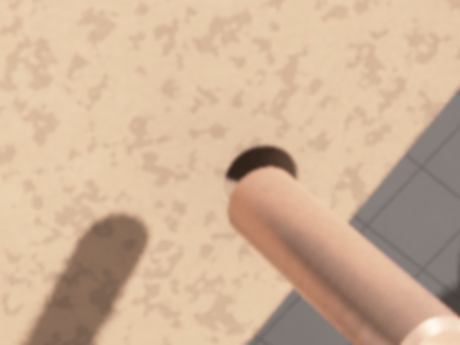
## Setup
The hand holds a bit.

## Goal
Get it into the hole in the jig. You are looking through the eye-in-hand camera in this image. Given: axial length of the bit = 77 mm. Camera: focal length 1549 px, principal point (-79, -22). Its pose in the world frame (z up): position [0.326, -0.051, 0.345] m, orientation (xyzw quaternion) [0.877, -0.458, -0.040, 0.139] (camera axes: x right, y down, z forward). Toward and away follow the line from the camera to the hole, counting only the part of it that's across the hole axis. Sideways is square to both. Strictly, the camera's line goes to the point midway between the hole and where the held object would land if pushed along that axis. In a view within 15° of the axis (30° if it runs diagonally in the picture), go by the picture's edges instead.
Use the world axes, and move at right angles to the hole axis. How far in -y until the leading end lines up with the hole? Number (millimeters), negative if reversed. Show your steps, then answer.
Move right ≈ 1.6 mm, along [0.95, -0.32, -0.03]
Move away from the camera ≈ 11.3 mm, along [-0.32, -0.94, -0.08]
y: 1.6 × -0.32 + 11.3 × -0.94 = -11.1 mm
So: 11.1
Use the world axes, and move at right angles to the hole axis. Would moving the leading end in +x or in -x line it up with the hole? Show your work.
Move right ≈ 1.6 mm, along [0.95, -0.32, -0.03]
Move away from the camera ≈ 11.3 mm, along [-0.32, -0.94, -0.08]
x: 1.6 × 0.95 + 11.3 × -0.32 = -2.1 mm
So: -x
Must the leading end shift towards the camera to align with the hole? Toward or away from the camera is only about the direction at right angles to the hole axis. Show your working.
Leading end at (258, 200), hole at (260, 180)
Gap along the axis ≈ 20.5 mm
Pushed straight in, it lands at (205, 125)
Its miss has a component of 77.2 px towards the camera
Scale that way ≈ 6.83 px/mm
Offset = 77.2 / 6.83 = 11.3 mm
So: no
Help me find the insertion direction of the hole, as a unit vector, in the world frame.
[0.00, 0.09, -1.00]
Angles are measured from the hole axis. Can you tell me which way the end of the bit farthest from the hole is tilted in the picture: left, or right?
Right
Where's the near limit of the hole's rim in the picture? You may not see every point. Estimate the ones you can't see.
(241, 154)
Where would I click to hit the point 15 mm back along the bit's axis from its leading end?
(328, 263)
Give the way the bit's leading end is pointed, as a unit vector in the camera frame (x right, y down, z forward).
[-0.30, -0.31, 0.90]
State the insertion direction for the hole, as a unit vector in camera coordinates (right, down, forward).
[-0.13, -0.33, 0.94]
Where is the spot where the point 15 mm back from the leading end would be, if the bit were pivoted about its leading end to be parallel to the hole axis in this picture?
(305, 265)
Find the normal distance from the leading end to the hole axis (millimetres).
11.4
